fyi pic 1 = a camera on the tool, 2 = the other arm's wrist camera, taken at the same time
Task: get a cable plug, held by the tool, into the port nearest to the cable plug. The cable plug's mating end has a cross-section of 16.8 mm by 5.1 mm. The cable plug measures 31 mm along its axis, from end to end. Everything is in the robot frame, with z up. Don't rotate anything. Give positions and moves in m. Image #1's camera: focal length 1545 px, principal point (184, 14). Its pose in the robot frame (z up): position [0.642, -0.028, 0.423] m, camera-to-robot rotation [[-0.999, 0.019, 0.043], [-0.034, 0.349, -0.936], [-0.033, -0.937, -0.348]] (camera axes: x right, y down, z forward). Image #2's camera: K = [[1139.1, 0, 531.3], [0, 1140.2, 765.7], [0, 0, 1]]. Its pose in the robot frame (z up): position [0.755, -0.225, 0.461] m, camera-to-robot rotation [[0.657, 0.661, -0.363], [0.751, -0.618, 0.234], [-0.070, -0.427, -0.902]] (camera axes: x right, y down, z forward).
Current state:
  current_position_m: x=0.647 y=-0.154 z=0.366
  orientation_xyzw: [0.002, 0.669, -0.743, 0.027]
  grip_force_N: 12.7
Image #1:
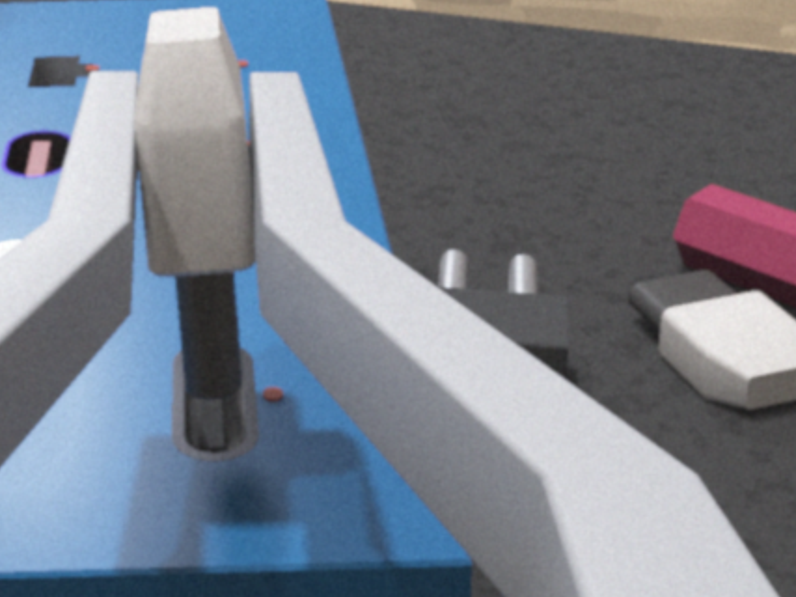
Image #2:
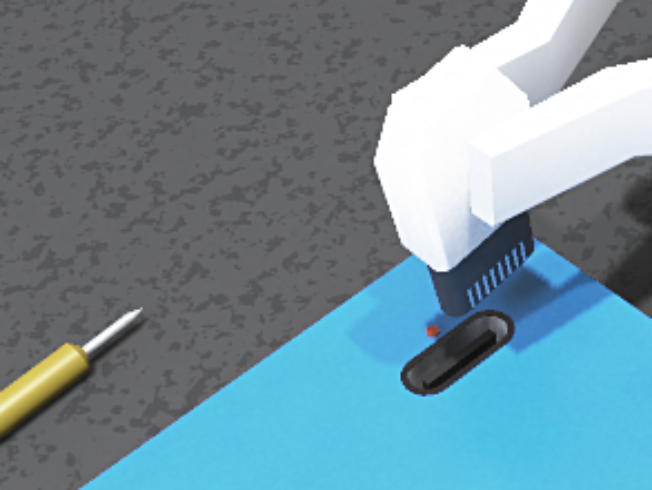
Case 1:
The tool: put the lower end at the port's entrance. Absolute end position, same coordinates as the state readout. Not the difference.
x=0.647 y=-0.161 z=0.357
